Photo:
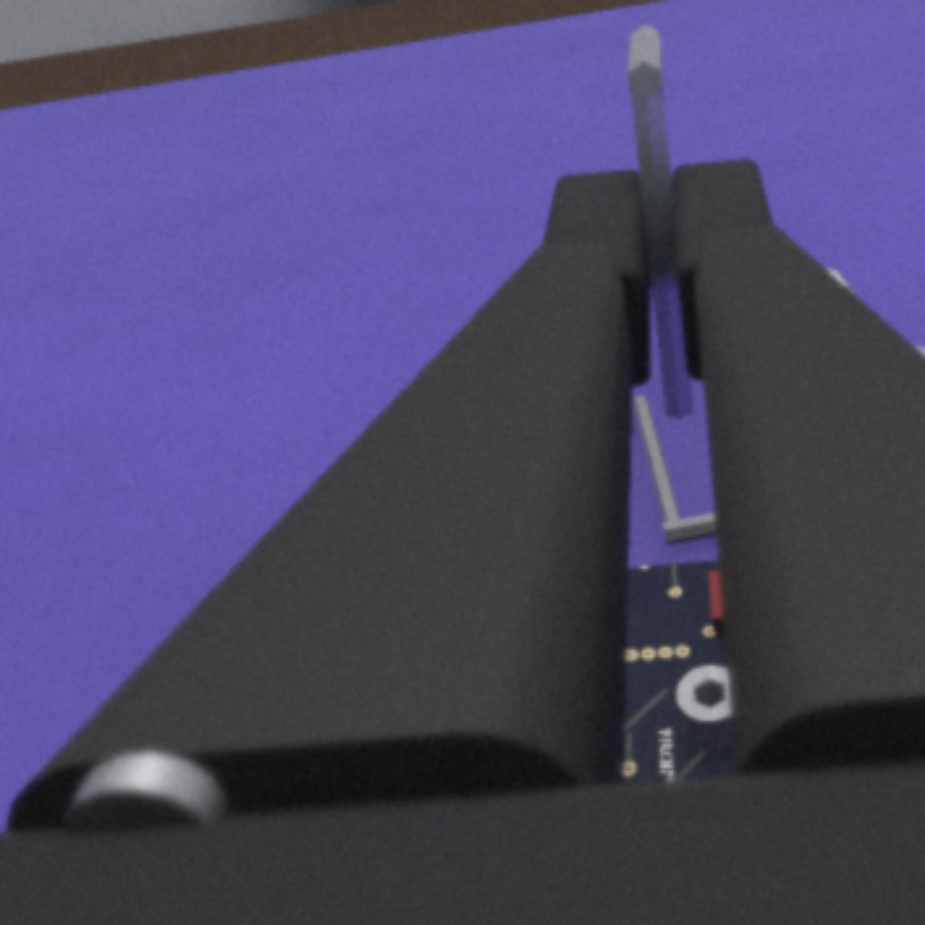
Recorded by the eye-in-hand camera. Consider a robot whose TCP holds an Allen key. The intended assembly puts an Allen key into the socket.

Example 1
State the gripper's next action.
It's lined up and straight, so push it straight in.
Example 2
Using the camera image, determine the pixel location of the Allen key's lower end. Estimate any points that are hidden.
[679, 411]
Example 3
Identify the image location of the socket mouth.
[709, 692]
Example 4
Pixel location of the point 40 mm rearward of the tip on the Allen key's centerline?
[644, 68]
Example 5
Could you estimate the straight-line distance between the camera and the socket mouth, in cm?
14.8 cm
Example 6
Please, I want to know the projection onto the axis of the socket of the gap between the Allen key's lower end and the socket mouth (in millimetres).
43.3 mm
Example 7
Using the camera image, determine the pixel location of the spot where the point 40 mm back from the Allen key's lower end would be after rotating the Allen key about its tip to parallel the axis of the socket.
[644, 69]
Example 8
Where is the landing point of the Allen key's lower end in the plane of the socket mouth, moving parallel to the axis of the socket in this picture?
[708, 692]
